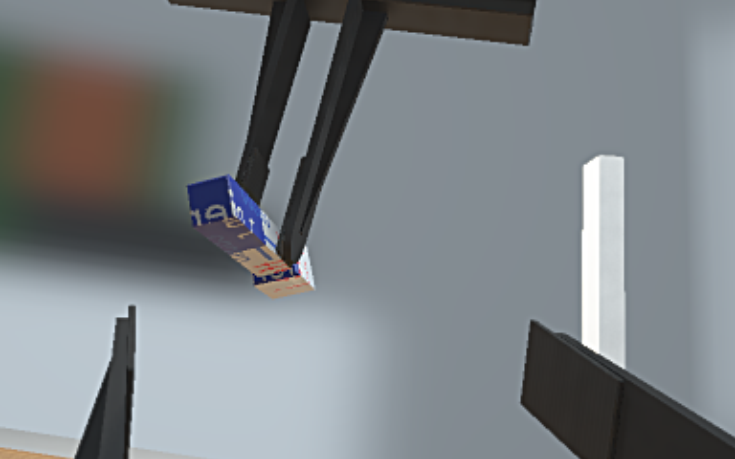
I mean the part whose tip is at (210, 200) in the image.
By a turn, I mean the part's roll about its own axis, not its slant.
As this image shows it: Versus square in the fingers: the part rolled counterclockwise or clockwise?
Counterclockwise

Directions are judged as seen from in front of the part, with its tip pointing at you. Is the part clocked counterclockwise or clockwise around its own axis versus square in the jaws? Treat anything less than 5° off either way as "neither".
Counterclockwise
